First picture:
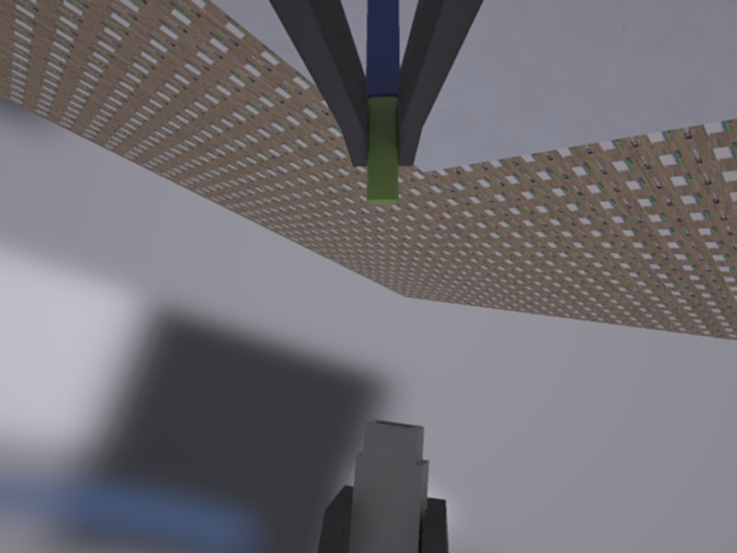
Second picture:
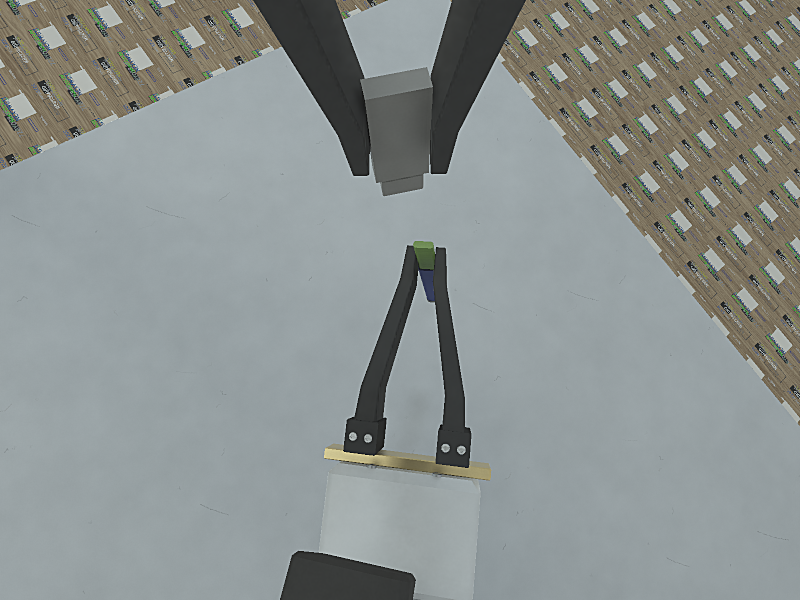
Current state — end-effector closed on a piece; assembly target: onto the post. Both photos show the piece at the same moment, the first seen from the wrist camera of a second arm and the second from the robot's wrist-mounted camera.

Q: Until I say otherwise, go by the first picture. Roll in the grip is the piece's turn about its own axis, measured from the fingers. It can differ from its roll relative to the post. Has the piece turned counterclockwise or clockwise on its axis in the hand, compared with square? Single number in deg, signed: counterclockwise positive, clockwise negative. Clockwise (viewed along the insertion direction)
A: 12
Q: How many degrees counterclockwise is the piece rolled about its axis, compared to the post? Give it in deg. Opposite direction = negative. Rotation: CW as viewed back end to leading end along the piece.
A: 17
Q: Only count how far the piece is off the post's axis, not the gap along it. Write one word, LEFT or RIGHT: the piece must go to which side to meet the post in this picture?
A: LEFT
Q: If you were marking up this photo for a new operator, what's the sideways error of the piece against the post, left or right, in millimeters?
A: Right, 3.6 mm
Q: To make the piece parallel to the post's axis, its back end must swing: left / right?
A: right
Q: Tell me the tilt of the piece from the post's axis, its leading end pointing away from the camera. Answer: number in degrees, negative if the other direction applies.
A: -8
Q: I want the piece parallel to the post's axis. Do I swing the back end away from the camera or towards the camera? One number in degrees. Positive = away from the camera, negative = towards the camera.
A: -8
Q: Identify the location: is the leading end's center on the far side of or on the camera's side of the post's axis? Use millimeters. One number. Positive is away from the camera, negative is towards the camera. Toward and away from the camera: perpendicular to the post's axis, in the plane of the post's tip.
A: 0.4
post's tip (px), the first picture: (382,202)
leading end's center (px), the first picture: (394,424)
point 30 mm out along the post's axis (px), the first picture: (382,288)
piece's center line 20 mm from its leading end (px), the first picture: (389,499)
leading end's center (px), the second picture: (401,183)
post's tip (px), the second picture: (423,244)
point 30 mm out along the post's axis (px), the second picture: (418,223)
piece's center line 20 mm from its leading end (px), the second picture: (399,149)
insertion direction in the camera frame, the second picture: [0.12, 0.20, 0.97]
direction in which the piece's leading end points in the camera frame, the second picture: [0.03, 0.33, 0.94]
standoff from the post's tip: 69.9 mm
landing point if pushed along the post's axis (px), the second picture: (416,243)
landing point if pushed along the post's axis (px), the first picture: (393,202)
